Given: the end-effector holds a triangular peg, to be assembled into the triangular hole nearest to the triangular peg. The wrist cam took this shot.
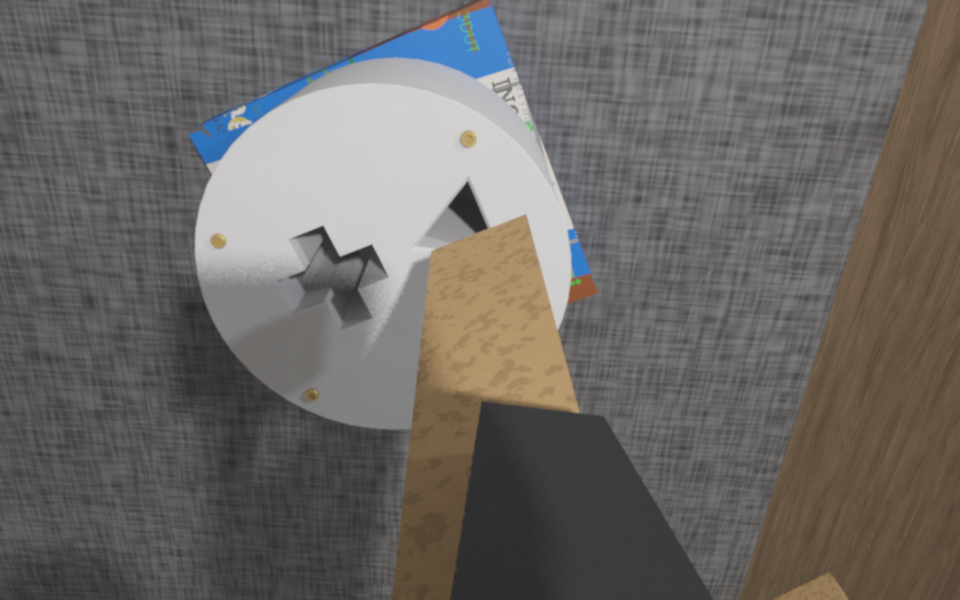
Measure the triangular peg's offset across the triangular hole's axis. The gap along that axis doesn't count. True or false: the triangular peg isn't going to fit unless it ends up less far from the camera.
False
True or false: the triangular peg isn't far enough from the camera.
True
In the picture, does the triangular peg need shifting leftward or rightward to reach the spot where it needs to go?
It needs shifting leftward.
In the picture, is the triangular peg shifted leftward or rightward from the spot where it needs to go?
It's shifted rightward.
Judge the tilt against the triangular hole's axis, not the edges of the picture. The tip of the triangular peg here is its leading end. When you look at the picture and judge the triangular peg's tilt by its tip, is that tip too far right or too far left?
The tip is too far left.
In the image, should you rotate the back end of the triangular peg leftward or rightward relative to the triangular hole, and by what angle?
Leftward, 1.6°
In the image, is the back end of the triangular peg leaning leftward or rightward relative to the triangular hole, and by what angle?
Rightward, 1.6°
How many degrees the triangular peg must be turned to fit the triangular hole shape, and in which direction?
30.3° counterclockwise
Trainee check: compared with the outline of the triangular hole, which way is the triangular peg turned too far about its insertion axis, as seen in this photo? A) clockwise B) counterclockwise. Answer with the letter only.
A
